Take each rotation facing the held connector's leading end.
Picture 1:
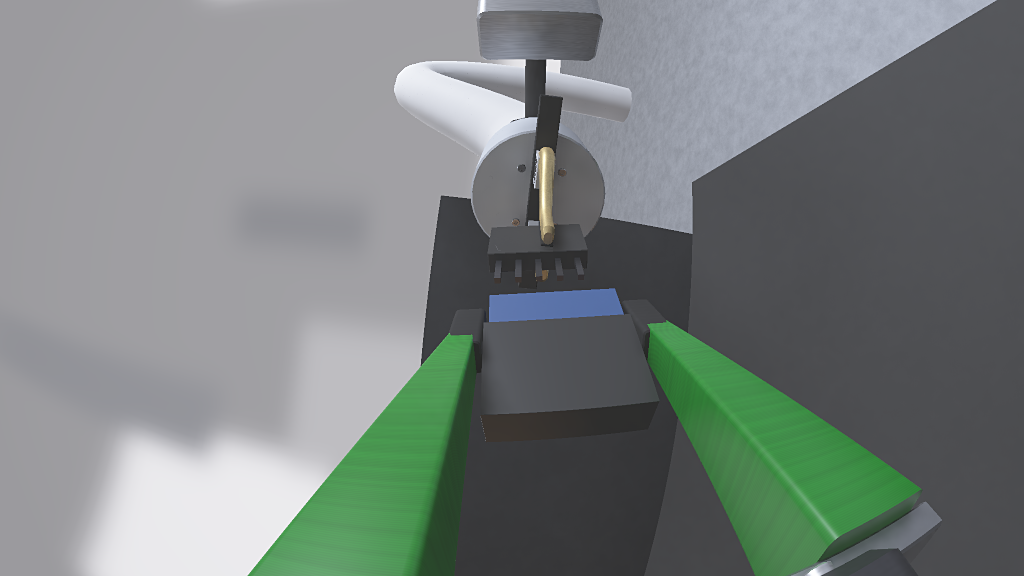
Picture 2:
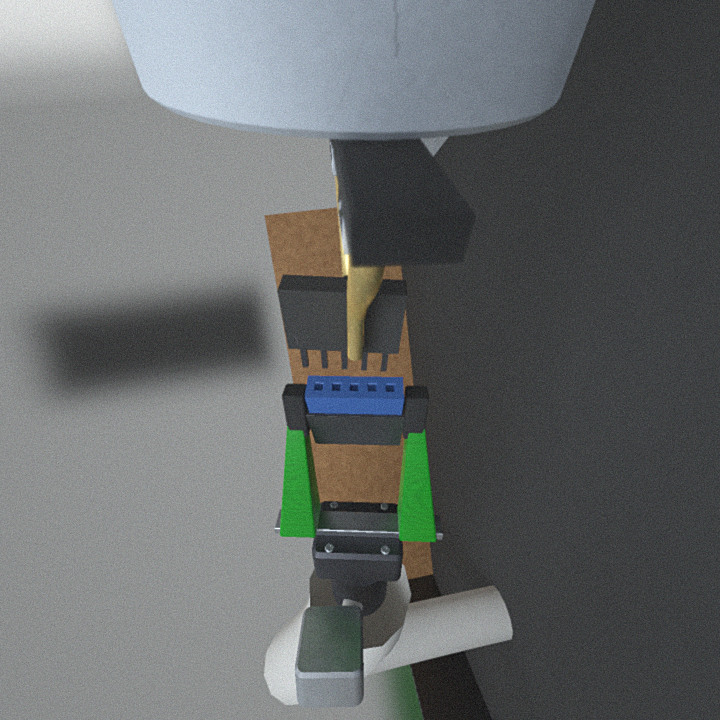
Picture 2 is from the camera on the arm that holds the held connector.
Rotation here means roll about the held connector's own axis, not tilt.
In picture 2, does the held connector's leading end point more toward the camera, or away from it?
Away
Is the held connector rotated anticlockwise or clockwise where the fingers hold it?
Anticlockwise
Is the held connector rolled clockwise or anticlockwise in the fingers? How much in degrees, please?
Anticlockwise, 8.7 degrees
